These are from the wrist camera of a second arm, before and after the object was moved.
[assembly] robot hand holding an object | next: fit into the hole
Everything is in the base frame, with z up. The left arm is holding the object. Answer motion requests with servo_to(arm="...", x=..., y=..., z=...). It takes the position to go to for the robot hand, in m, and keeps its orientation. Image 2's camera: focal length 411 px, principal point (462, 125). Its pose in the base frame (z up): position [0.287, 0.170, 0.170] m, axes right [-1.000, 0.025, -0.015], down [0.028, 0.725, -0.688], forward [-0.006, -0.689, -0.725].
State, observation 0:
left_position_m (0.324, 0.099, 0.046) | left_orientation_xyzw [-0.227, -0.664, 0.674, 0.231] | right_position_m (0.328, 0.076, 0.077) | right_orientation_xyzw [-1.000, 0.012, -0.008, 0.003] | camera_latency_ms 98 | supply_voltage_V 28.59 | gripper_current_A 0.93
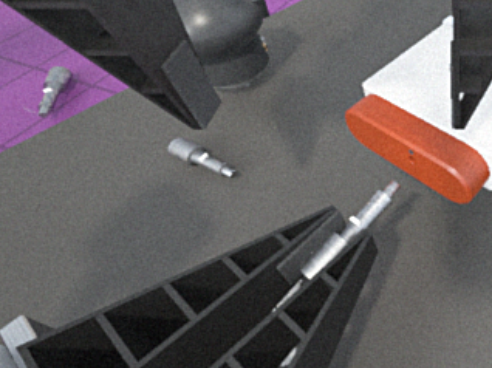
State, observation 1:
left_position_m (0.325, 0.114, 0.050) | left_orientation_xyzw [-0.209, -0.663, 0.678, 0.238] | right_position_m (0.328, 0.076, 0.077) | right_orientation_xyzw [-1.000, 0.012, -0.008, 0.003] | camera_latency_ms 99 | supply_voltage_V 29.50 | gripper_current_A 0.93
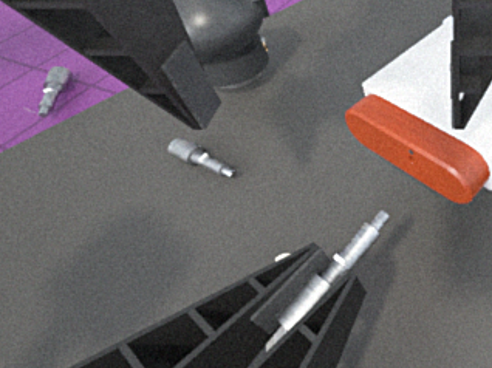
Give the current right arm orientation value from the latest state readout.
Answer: [-1.000, 0.012, -0.008, 0.003]
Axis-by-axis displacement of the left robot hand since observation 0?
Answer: (0.001, 0.015, 0.004)
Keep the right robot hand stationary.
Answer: servo_to(arm="right", x=0.328, y=0.076, z=0.077)
